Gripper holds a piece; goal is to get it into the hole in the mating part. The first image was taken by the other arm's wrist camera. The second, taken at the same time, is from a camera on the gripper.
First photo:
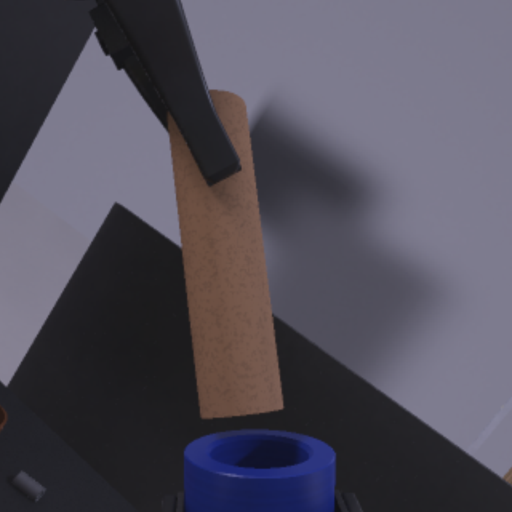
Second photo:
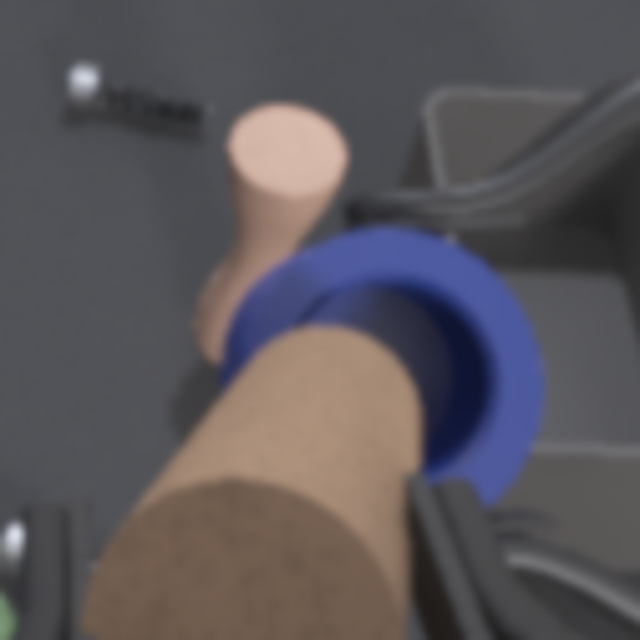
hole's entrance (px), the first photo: [259, 449]
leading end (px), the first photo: [242, 412]
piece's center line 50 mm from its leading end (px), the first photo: [224, 265]
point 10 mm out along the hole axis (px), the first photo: [259, 418]
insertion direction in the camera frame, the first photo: [0.00, 0.99, 0.11]
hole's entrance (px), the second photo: [390, 382]
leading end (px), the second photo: [325, 420]
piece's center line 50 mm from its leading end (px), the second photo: [295, 497]
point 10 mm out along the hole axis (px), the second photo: [401, 385]
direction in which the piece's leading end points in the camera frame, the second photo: [0.18, 0.05, 0.98]
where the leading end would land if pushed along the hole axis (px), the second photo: [318, 417]
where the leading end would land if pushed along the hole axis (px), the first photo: [242, 439]

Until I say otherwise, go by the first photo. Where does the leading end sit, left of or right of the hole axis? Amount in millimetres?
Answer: left, 5 mm

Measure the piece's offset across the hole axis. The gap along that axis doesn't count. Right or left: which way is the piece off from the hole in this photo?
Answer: It's off to the left.

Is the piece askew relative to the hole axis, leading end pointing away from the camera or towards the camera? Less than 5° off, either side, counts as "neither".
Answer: towards

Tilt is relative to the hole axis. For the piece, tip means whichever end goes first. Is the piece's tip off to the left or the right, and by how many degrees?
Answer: The right, 7°

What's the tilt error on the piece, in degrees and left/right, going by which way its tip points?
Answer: 7° right

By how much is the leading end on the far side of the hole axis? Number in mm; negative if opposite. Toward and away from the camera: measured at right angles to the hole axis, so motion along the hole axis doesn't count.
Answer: 11

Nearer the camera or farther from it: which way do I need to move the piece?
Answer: Nearer the camera.
